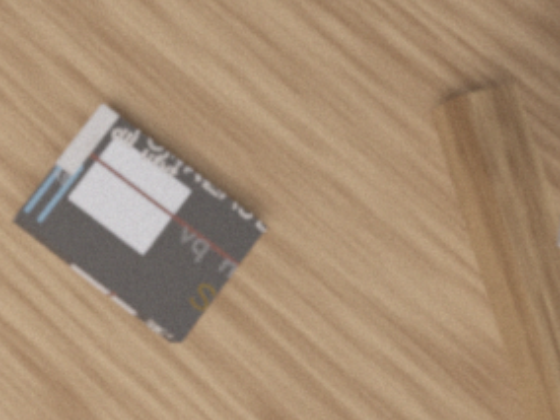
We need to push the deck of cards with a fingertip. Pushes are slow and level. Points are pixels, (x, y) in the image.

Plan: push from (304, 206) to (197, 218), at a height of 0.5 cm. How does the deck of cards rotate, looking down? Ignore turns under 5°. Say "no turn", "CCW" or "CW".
CW
